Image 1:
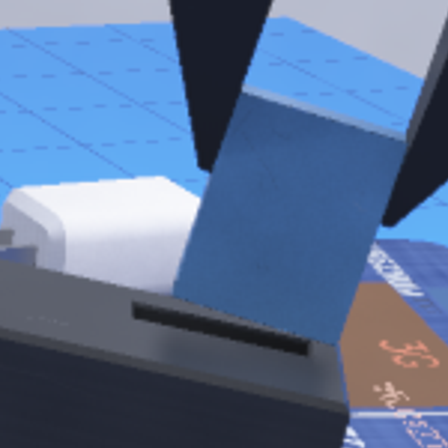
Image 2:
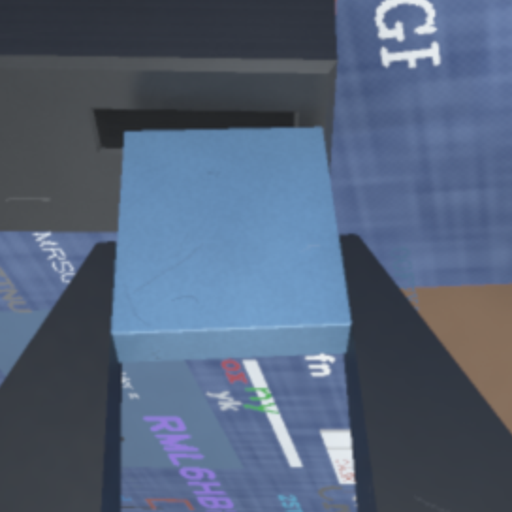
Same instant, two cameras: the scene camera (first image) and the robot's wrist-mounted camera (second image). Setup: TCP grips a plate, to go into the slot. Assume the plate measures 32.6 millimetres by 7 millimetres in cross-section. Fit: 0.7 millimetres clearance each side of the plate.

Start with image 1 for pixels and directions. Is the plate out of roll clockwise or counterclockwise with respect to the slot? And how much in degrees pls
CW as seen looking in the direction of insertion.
1 degree clockwise
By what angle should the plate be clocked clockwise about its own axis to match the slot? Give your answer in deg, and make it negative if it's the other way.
-1
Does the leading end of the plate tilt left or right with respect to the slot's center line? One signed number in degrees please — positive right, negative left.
-4
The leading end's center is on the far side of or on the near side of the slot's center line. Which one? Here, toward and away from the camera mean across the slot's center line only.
Far side
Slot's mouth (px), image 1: (222, 329)
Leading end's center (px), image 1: (254, 316)
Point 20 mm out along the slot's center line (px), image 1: (246, 231)
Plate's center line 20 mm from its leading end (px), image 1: (286, 219)
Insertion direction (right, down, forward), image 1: [-0.22, 0.94, 0.25]
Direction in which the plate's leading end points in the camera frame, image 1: [-0.29, 0.92, 0.24]
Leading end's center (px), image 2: (224, 145)
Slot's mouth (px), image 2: (195, 133)
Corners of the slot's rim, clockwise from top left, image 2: (92, 111), (294, 114), (294, 153), (100, 150)
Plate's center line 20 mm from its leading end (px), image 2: (228, 230)
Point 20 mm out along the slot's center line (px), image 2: (186, 216)
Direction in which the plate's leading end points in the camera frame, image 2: [-0.08, -0.81, 0.59]
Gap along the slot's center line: 3.7 mm
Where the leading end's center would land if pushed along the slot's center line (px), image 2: (226, 130)
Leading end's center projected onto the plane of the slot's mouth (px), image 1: (249, 334)
